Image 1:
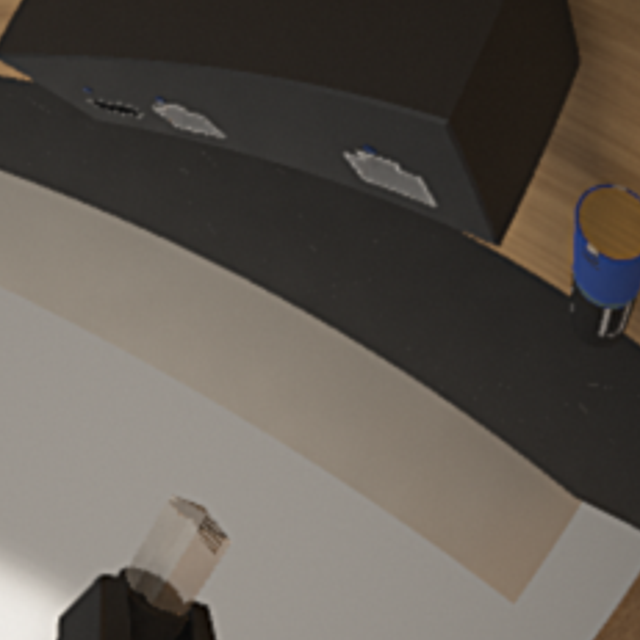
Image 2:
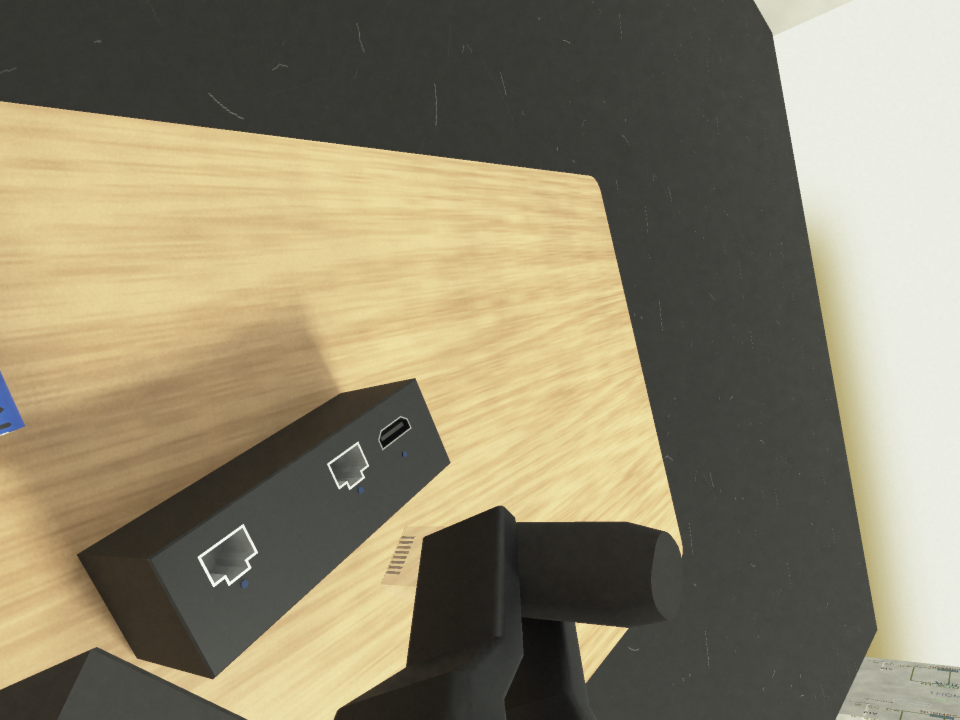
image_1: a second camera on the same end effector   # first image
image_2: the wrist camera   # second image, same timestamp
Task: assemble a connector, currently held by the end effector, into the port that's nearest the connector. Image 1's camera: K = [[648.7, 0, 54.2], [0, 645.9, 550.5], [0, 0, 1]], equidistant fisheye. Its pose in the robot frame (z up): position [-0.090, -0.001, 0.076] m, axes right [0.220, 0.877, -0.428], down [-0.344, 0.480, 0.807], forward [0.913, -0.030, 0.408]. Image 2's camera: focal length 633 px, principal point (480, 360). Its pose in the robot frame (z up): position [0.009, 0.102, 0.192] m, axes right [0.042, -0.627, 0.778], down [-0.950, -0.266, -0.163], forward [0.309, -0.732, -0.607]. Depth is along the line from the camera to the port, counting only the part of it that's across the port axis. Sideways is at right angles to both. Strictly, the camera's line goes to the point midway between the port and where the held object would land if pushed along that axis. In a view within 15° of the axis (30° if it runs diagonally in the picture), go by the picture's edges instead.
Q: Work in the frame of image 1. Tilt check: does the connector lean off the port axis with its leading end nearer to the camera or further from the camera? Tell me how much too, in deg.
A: 0.0 degrees
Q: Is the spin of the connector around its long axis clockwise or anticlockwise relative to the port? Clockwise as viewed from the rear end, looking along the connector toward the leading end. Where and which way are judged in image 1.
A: Anticlockwise
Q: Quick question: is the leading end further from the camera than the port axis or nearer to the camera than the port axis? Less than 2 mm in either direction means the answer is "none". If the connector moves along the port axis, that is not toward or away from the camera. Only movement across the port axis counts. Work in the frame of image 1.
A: none
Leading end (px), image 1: (201, 516)
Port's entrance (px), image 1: (390, 178)
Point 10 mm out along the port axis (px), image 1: (362, 231)
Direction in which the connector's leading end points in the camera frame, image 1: [0.43, -0.81, -0.41]
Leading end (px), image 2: (403, 563)
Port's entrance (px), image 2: (228, 554)
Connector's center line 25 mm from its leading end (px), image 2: (510, 568)
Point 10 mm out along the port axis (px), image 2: (251, 555)
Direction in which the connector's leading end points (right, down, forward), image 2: [-0.78, 0.16, 0.61]
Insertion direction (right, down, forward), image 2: [-0.78, 0.16, 0.61]
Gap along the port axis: 61.4 mm
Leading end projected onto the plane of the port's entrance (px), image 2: (228, 555)
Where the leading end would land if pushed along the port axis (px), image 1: (391, 178)
